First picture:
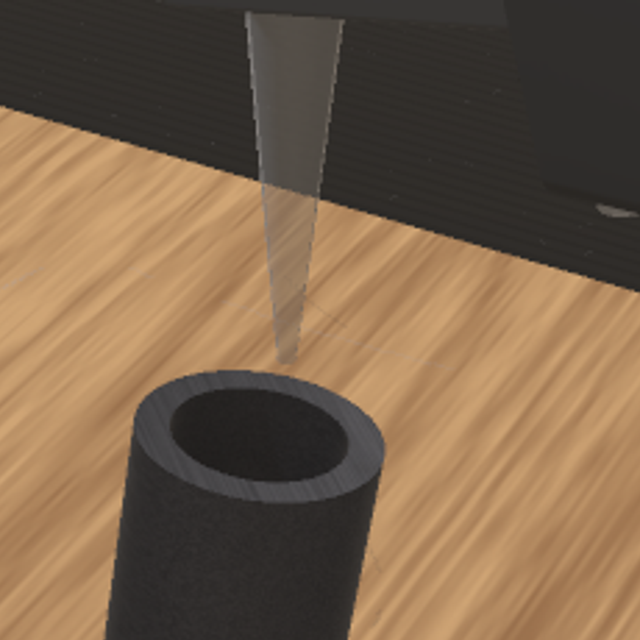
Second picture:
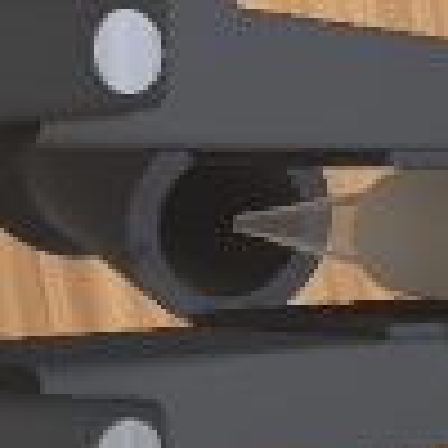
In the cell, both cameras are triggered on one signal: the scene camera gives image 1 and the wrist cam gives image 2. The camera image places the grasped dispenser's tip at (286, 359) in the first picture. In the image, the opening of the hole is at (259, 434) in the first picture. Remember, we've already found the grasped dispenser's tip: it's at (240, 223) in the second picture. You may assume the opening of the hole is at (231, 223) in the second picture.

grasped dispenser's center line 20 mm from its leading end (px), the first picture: (291, 156)
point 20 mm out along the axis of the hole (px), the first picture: (294, 223)
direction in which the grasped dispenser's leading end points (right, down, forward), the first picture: [0.10, 0.70, 0.70]
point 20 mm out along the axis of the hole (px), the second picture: (311, 273)
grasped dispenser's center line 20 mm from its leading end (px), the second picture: (326, 227)
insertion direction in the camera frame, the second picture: [-0.49, -0.21, 0.85]
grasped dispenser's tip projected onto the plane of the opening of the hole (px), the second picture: (204, 201)
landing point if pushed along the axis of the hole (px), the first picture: (269, 457)
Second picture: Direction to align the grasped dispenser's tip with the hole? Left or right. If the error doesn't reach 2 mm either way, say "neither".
right
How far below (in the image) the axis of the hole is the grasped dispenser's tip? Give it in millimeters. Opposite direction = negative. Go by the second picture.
-3
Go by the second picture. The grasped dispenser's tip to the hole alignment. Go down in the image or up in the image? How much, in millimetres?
3 mm down
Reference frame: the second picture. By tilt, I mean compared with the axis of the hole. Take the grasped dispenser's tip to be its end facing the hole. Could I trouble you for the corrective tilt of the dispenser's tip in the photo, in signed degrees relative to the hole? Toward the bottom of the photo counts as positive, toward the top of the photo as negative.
-12°
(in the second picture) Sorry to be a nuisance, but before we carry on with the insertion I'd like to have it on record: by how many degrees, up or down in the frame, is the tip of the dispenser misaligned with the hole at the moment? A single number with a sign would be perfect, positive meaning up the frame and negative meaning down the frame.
-12°
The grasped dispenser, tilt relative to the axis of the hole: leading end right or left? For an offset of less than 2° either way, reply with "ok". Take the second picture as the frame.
ok
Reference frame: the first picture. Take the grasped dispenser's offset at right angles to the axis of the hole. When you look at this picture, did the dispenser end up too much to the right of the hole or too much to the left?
right
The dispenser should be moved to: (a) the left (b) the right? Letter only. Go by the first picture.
a
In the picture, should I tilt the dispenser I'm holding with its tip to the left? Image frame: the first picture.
Yes
